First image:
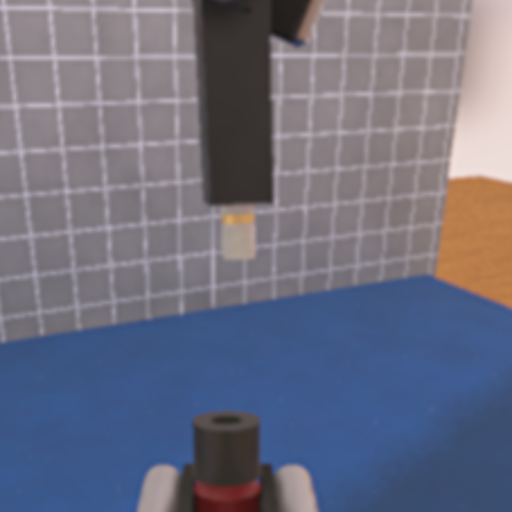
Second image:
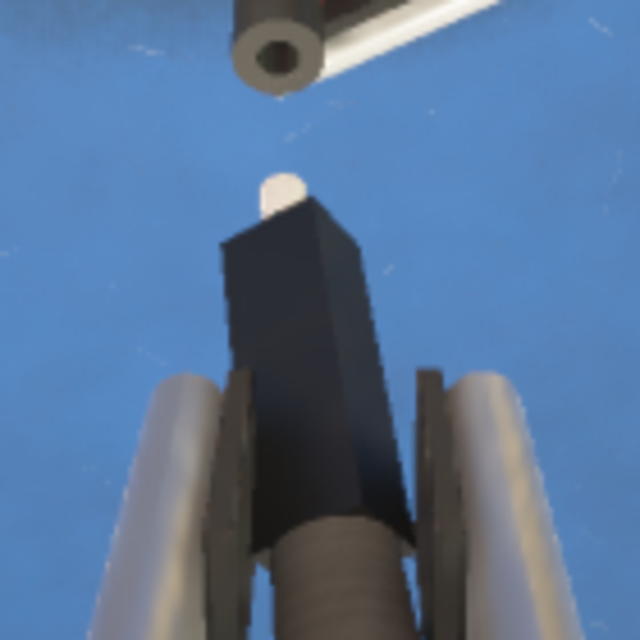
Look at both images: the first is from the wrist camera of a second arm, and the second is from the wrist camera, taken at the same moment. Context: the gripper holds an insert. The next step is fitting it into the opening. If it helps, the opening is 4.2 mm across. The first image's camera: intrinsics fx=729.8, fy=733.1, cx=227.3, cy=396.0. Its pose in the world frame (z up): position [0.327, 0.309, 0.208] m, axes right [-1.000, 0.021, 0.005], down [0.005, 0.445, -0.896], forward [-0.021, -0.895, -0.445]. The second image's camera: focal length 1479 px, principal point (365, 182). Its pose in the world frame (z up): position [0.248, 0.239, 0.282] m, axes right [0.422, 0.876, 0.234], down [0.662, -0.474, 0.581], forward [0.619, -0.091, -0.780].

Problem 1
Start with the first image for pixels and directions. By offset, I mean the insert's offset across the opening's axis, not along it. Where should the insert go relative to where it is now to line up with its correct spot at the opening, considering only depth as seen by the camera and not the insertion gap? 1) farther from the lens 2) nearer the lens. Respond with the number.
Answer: 1
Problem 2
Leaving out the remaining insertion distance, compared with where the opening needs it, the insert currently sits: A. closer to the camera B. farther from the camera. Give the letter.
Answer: A
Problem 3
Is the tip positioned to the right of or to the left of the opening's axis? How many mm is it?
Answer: right, 2 mm
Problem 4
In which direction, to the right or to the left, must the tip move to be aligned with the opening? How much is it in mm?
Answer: left, 2 mm
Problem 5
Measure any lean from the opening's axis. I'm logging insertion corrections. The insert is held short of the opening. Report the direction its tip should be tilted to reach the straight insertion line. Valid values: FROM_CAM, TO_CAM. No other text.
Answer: TO_CAM
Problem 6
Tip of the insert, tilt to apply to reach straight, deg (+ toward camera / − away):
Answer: 4°
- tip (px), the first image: (239, 257)
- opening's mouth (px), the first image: (226, 420)
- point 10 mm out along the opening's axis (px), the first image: (225, 344)
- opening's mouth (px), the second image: (278, 58)
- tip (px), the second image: (282, 190)
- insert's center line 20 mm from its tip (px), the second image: (308, 370)
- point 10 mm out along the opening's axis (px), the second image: (280, 125)
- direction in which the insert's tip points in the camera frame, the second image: [-0.14, -0.67, 0.73]
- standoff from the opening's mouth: 21 mm
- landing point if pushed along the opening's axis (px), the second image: (278, 41)
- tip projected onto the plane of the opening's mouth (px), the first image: (240, 421)
